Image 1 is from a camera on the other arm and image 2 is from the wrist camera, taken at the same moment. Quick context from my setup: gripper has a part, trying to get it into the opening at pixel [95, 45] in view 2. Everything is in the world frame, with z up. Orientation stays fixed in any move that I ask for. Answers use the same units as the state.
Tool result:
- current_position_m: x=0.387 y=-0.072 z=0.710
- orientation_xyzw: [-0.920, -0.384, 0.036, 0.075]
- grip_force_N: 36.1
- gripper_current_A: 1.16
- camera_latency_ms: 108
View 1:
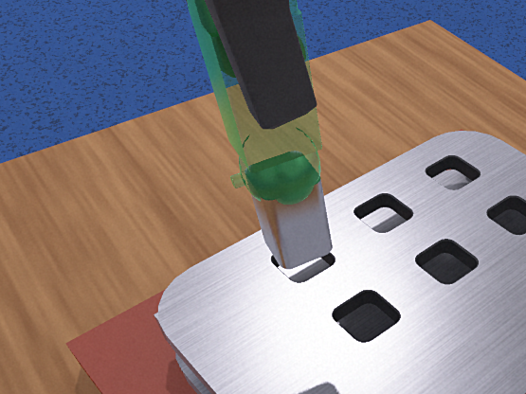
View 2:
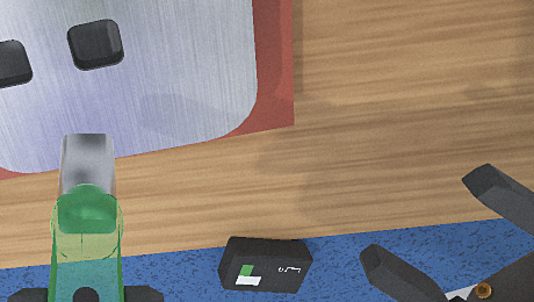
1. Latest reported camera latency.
108 ms
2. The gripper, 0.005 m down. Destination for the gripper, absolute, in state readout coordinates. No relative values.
x=0.387 y=-0.072 z=0.705
